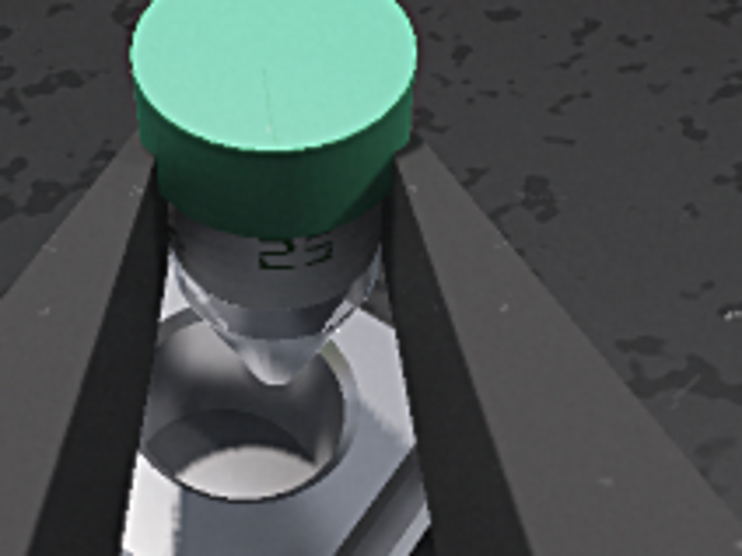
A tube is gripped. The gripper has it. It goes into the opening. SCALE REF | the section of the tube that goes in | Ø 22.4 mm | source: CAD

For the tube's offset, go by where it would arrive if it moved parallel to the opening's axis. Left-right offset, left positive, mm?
-3.6 mm
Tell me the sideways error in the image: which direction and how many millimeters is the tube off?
Right, 3.6 mm
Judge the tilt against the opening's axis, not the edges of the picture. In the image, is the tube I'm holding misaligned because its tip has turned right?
Yes
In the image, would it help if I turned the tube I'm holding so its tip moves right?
No
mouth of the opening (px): (240, 396)
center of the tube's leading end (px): (276, 365)
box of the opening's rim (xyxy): [133, 309, 346, 491]
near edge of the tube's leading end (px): (273, 384)
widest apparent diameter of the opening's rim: 214 px
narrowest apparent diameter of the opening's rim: 179 px
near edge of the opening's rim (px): (224, 489)
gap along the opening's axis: 0.0069 m
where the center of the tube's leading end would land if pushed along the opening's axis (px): (270, 398)
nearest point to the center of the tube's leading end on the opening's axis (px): (245, 363)
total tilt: 6°
